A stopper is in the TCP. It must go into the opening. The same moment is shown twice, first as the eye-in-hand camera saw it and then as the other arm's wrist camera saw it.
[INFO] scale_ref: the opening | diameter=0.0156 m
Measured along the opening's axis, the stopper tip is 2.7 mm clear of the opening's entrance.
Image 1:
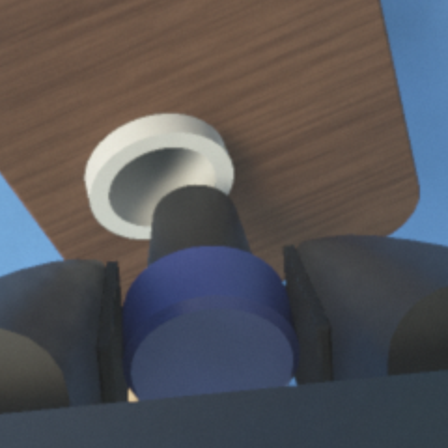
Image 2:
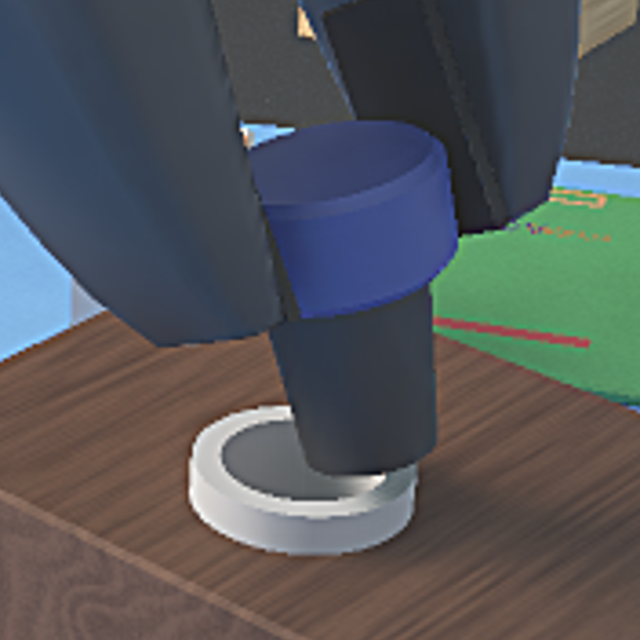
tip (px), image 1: (194, 219)
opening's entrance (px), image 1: (162, 188)
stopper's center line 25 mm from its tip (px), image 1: (210, 350)
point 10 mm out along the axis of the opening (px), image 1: (179, 240)
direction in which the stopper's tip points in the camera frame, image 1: [-0.08, -0.50, 0.86]
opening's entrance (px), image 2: (304, 459)
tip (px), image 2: (370, 445)
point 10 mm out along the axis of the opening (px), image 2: (312, 363)
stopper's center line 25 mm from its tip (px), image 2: (328, 190)
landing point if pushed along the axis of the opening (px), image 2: (368, 471)
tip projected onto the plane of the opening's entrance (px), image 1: (190, 205)
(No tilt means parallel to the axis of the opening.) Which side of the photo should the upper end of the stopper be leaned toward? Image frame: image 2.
The right.
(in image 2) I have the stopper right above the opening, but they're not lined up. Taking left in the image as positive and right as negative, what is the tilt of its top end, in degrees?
14°
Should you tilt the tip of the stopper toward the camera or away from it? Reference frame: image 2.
away
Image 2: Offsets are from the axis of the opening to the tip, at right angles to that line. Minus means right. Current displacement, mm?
-6.0 mm
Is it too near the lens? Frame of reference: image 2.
Yes
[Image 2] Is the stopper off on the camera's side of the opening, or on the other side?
the camera's side
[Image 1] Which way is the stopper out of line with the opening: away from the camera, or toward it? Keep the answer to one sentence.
It is out of line away from the camera.
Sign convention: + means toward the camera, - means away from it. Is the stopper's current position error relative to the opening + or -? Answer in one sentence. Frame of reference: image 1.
The error is -.
